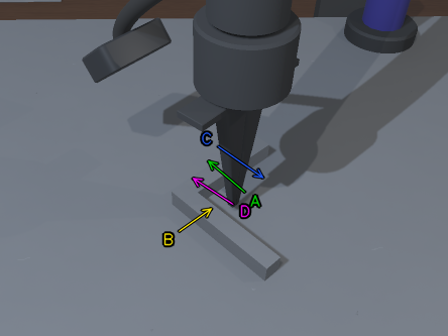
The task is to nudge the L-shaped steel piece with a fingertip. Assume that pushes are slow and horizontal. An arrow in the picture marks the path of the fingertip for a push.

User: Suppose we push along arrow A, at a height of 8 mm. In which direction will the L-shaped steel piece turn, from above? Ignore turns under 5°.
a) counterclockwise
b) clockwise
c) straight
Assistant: a
